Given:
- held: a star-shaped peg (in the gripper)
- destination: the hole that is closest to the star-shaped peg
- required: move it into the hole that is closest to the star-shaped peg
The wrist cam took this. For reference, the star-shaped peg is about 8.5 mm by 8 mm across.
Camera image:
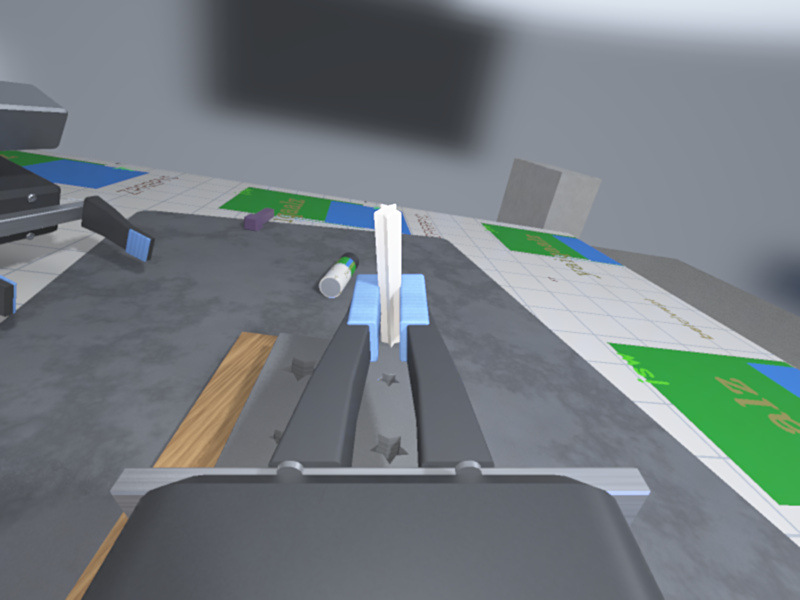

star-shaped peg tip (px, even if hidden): (391, 340)
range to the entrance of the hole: 18.4 cm
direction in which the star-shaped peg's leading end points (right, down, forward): [0.00, 0.68, 0.73]
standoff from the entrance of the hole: 19.7 mm
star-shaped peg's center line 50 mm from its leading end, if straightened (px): (411, 233)
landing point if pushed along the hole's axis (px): (384, 375)
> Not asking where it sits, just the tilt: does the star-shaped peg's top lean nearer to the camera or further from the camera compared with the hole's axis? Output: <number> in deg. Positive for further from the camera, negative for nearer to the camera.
-23
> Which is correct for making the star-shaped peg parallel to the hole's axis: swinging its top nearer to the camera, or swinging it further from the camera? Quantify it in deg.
further, 23°
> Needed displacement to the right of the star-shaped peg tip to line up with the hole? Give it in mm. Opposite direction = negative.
2.3
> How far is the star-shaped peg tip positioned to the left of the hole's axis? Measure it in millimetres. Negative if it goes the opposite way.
2.3
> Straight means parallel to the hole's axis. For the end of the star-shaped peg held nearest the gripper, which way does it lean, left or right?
left
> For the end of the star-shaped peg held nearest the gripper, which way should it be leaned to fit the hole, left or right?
right
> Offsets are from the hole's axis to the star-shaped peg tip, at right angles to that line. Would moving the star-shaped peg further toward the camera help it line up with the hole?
Yes
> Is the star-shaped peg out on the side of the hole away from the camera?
Yes
